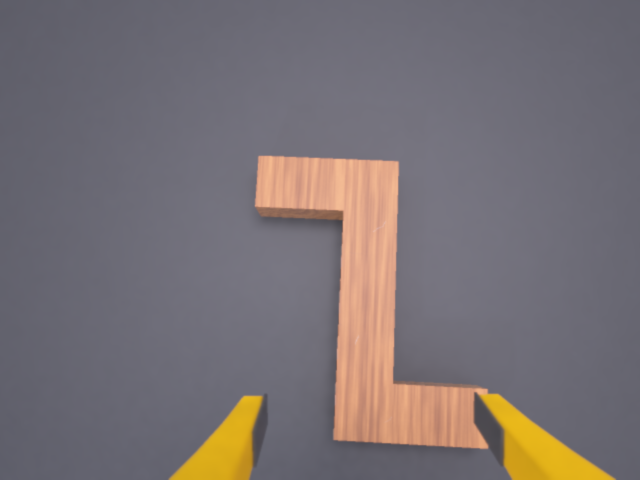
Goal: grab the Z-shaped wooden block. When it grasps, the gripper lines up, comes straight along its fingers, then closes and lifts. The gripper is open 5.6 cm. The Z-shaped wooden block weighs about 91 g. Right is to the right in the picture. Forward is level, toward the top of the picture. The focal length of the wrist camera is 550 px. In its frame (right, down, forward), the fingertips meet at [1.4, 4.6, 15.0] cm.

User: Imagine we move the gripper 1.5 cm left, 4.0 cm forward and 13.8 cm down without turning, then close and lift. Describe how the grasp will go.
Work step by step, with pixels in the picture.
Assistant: Open fingertips: [270, 298] and [375, 297]
Their height above the table: 0.9 cm
Way in: a finger hits the Z-shaped wooden block at [379, 311].
Answer: A finger hits the Z-shaped wooden block on the way in.
